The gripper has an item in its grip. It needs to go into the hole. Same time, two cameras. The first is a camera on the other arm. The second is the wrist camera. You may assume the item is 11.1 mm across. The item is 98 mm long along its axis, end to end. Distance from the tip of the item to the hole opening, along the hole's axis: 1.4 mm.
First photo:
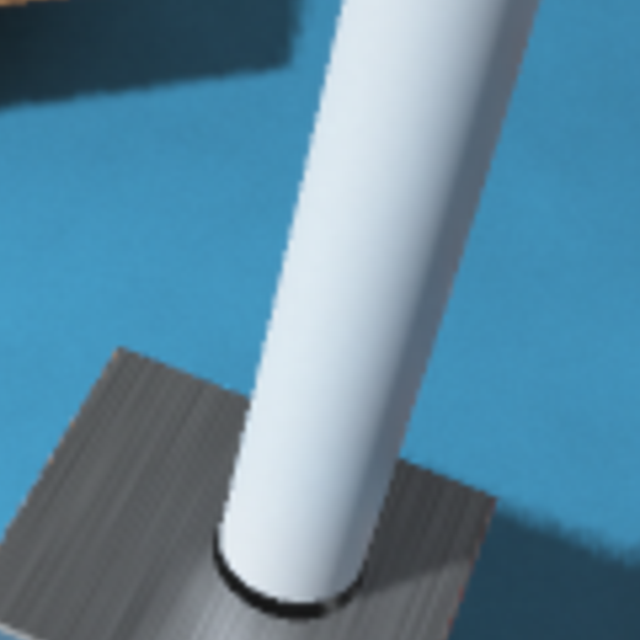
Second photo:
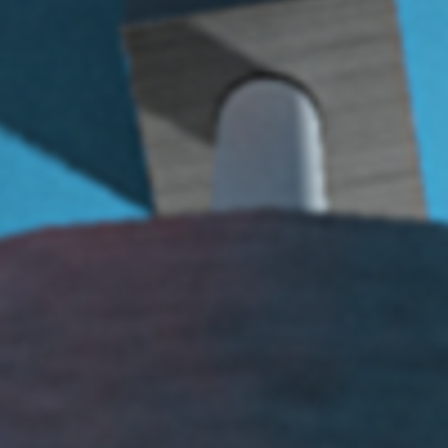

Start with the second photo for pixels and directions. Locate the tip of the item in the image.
(267, 127)
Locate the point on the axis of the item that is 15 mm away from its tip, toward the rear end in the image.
(267, 168)
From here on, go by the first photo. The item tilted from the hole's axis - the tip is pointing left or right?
Right
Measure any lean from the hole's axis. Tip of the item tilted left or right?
Right
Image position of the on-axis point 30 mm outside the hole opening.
(381, 276)
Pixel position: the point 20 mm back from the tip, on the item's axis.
(345, 355)
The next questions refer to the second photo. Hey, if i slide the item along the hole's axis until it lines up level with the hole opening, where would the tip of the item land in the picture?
(267, 124)
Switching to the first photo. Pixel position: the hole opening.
(289, 557)
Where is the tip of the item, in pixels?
(292, 545)
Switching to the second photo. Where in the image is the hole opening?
(267, 123)
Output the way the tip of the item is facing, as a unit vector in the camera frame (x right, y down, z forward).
[0.00, -0.31, 0.95]
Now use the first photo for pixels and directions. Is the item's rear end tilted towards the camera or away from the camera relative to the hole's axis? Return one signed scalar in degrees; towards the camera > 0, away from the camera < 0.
-2
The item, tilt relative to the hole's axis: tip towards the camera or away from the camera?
Towards
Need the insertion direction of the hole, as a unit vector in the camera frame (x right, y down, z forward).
[-0.12, 0.65, 0.75]
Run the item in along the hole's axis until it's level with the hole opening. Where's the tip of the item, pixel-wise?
(288, 556)
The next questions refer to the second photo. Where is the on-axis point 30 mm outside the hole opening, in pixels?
(277, 200)
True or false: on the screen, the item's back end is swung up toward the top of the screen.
False
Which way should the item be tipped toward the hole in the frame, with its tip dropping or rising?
dropping
